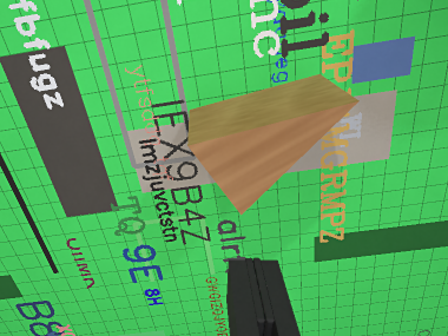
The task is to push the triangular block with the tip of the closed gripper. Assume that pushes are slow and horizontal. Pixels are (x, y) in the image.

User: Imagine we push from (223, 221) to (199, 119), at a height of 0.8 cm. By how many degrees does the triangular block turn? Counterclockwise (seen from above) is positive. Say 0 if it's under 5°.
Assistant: -43
